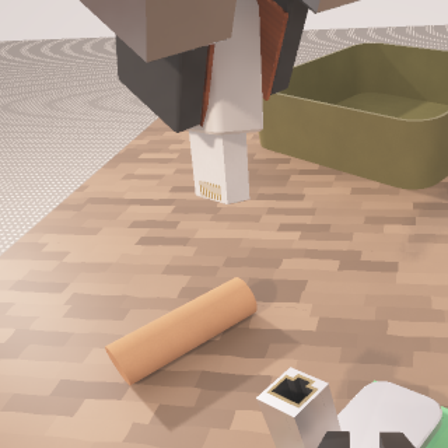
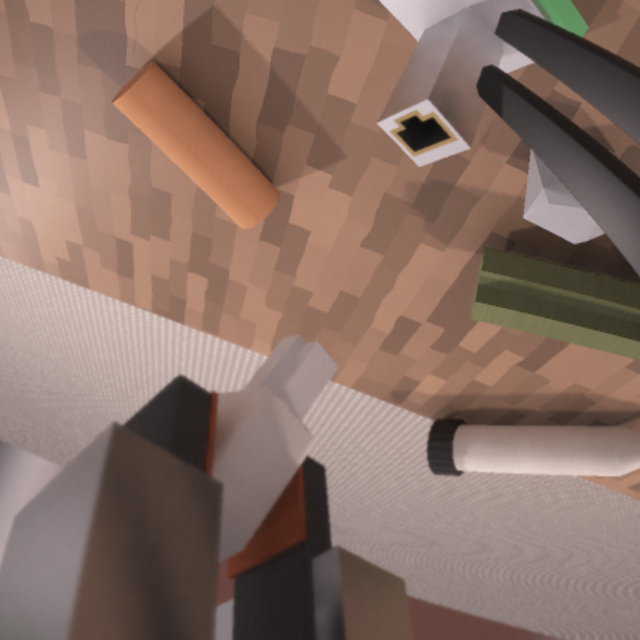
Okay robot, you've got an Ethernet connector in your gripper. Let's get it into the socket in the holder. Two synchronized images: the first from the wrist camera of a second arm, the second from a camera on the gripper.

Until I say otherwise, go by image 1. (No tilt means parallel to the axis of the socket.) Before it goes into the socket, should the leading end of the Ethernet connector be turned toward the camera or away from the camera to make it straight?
away

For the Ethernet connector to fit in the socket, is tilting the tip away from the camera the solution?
Yes

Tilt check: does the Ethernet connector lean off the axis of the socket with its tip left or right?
left

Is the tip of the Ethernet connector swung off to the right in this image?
No.

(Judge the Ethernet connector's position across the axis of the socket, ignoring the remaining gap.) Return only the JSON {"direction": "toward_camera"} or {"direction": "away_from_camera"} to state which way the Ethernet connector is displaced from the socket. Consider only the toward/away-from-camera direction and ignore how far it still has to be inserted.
{"direction": "away_from_camera"}

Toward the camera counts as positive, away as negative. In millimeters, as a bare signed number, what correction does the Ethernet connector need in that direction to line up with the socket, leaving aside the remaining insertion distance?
3.5

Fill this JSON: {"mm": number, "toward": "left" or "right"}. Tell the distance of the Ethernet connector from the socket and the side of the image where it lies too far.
{"mm": 1.1, "toward": "left"}

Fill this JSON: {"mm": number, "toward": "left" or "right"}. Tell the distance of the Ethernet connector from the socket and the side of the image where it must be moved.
{"mm": 1.1, "toward": "right"}
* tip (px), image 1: (222, 198)
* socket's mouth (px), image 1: (292, 390)
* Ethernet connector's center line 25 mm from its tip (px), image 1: (212, 77)
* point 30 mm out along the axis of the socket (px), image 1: (265, 311)
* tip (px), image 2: (308, 356)
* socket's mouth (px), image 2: (423, 135)
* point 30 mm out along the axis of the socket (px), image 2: (381, 230)
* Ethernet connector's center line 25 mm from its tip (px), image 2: (234, 459)
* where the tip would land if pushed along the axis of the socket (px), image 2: (409, 136)
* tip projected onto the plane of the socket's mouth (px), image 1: (286, 384)
